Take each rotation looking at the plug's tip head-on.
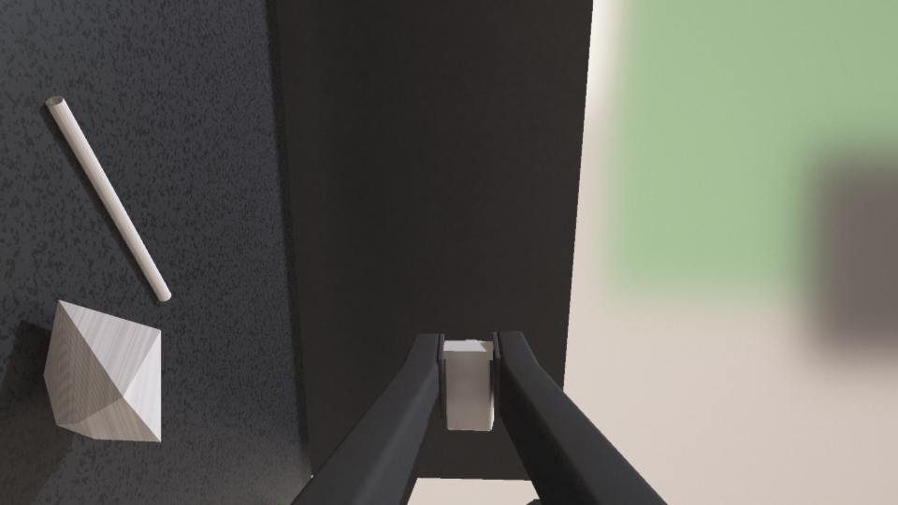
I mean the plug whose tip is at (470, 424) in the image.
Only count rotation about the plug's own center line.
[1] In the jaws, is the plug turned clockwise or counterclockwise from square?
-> counterclockwise

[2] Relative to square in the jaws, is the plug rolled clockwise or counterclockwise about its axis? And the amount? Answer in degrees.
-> counterclockwise, 8°
